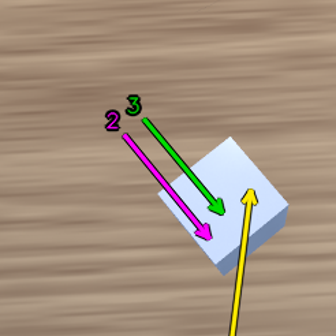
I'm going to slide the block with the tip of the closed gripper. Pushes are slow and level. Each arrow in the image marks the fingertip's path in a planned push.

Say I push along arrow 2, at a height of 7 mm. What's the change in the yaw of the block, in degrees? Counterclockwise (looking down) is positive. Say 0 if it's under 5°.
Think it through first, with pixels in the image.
The push goes from [125, 136] to [208, 237].
In the image, it goes mostly down.
The center of mass is at [226, 211]. Projected to the push's height, it's at [228, 218].
The push's line passes left of the center of mass.
Pushing down, left of the center of mass, turns it counterclockwise.
Answer: 37
